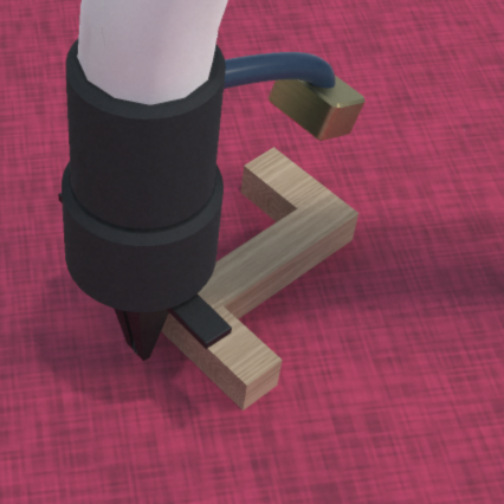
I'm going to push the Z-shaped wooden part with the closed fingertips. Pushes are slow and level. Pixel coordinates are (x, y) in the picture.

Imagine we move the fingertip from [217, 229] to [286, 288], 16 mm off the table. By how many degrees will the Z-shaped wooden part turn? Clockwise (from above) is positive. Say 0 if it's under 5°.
0
